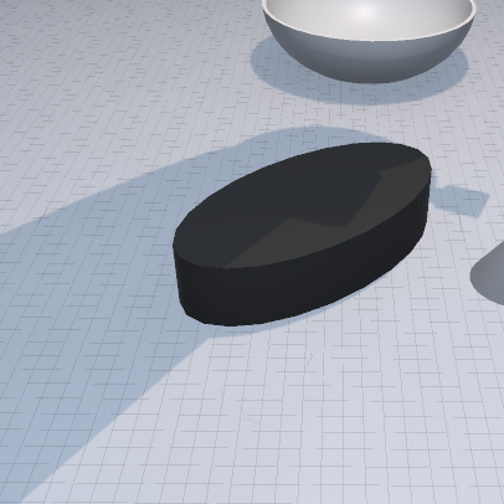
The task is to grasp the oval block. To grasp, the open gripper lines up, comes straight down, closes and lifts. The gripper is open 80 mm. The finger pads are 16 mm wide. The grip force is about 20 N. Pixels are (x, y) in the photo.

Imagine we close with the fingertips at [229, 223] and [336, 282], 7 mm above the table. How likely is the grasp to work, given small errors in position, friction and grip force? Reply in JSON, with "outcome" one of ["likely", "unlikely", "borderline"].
{"outcome": "unlikely"}
